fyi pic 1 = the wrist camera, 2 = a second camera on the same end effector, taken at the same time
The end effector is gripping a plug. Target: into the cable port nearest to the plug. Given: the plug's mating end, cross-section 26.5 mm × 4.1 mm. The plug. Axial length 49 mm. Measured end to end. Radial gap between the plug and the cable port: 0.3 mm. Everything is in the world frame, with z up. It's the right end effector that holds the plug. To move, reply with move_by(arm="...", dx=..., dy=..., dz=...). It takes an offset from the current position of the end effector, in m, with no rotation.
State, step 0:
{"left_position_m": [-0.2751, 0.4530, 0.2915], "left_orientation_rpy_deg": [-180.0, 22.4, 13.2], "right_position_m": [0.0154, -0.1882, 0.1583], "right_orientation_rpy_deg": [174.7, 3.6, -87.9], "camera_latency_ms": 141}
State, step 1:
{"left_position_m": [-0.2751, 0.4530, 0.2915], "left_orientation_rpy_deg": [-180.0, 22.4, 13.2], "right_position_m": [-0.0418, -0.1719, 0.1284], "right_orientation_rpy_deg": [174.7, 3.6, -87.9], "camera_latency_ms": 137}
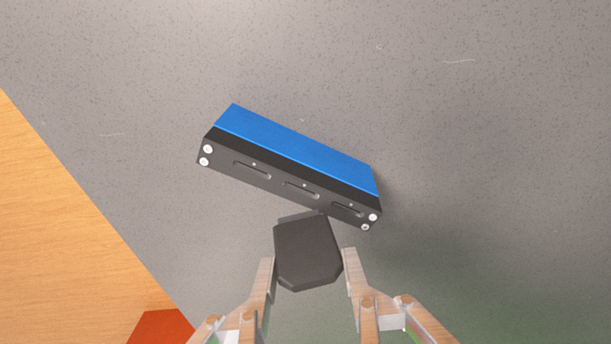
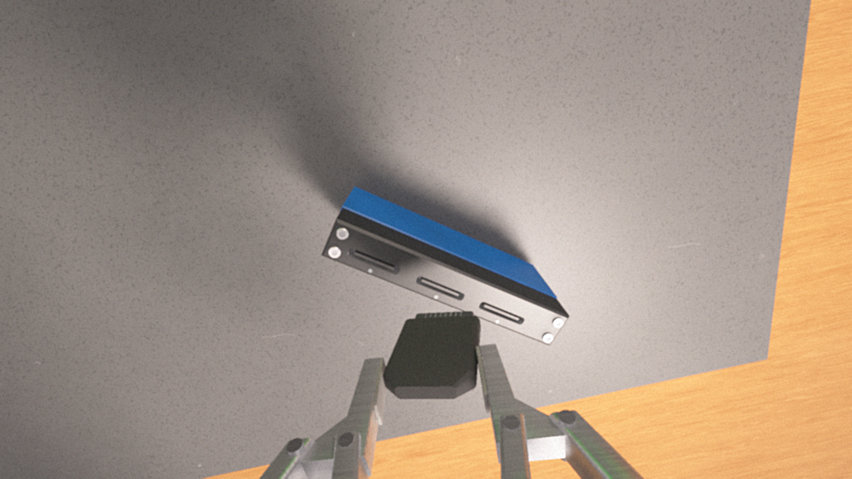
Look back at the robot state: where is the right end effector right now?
[-0.0418, -0.1719, 0.1284]

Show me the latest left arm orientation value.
[-180.0, 22.4, 13.2]

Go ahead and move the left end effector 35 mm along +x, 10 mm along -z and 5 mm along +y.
move_by(arm="left", dx=0.0350, dy=0.0050, dz=-0.0100)
